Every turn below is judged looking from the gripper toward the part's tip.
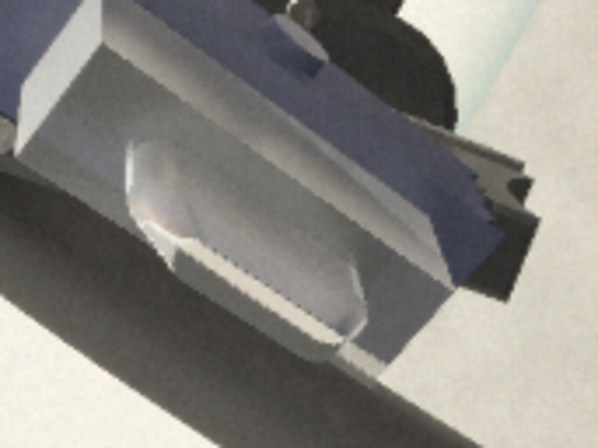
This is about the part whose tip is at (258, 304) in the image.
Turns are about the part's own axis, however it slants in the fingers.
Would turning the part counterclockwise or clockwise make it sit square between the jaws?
clockwise
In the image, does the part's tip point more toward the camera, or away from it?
toward
